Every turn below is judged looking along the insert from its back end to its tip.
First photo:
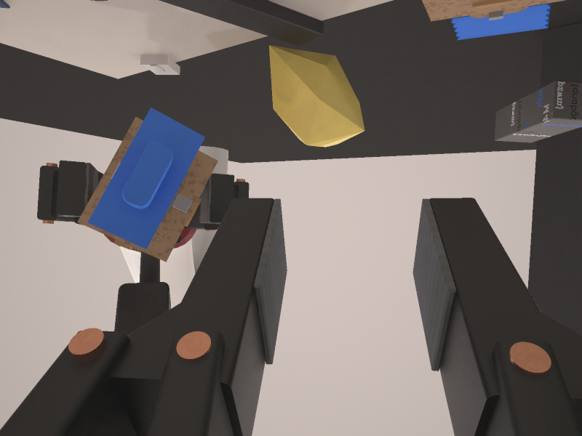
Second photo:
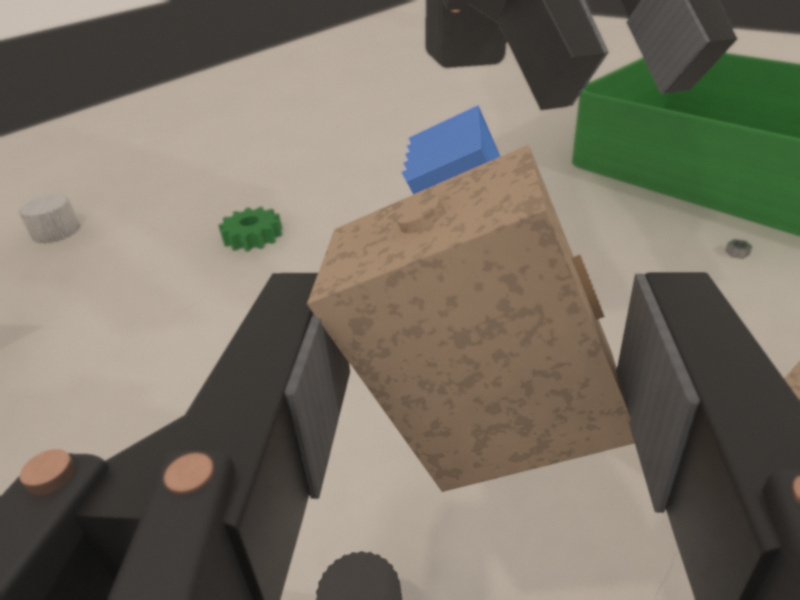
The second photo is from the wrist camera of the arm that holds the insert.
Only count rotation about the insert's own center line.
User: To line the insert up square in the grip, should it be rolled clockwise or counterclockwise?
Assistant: clockwise

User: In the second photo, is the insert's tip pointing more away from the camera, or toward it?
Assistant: away

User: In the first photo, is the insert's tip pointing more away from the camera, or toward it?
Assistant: toward
